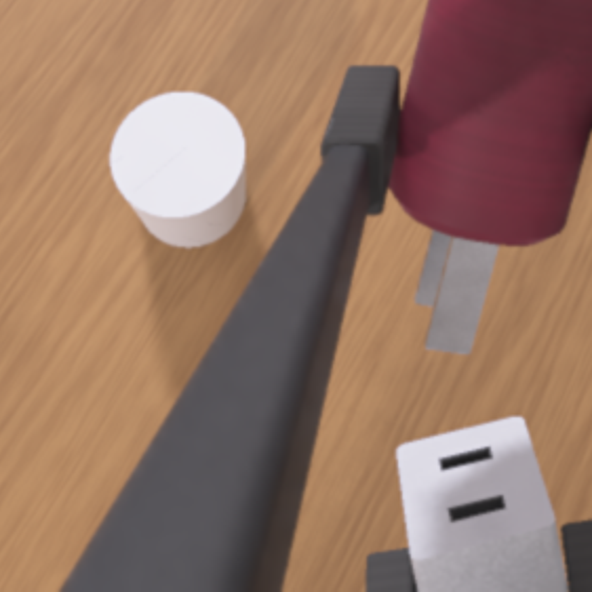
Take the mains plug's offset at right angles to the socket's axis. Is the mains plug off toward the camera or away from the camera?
toward the camera

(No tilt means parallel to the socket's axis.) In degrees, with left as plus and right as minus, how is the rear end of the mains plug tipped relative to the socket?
-23.8°

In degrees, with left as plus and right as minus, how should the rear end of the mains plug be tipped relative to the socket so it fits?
+23.8°

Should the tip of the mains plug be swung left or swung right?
It should be swung right.

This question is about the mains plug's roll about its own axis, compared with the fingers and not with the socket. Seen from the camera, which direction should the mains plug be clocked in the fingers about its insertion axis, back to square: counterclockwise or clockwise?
clockwise

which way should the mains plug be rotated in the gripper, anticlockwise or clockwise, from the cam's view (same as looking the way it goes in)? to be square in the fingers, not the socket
clockwise

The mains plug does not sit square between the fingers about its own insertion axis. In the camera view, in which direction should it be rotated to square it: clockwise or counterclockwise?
Clockwise
